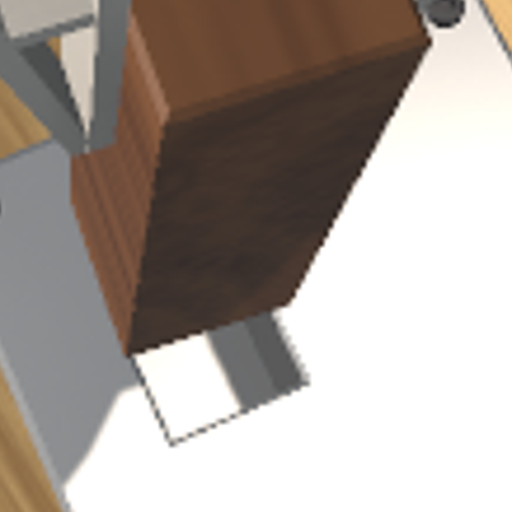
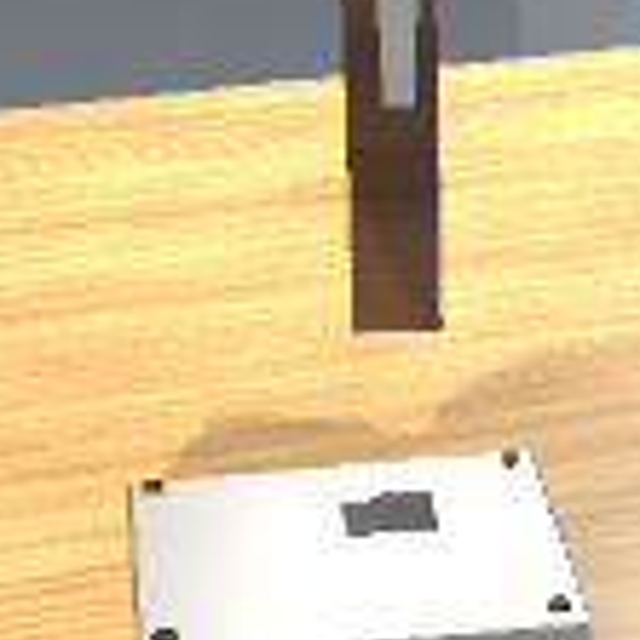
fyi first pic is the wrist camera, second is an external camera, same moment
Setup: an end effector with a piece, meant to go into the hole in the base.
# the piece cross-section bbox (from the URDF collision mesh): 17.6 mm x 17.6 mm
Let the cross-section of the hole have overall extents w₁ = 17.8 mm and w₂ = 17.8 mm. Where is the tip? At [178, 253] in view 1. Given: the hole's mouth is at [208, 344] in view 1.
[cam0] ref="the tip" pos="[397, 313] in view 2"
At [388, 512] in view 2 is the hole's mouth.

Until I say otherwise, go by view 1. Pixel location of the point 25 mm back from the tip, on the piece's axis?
[195, 184]
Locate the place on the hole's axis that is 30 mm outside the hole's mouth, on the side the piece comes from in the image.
[215, 297]
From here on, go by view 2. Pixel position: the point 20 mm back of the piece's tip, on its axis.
[394, 223]
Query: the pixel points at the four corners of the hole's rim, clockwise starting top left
[341, 497], [427, 490], [437, 528], [349, 535]
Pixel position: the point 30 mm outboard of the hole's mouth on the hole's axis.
[383, 379]
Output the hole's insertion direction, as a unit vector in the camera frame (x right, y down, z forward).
[-0.01, 0.91, 0.42]
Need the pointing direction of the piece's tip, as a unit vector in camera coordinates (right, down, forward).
[-0.02, 0.88, 0.47]
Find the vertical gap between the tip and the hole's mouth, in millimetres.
43
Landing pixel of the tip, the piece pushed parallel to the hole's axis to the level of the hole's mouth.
[404, 505]
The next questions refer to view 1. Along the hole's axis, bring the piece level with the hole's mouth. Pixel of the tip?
[176, 329]
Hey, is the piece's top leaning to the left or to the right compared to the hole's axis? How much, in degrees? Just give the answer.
3° right
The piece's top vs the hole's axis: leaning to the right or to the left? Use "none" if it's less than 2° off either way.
right
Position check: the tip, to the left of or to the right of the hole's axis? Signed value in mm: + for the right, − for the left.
-4
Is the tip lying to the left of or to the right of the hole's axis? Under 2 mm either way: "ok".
left
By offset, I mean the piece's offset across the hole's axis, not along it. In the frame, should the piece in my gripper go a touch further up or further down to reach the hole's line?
down
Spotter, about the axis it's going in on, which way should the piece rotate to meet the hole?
Counterclockwise
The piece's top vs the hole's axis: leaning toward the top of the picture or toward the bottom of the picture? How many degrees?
1° up
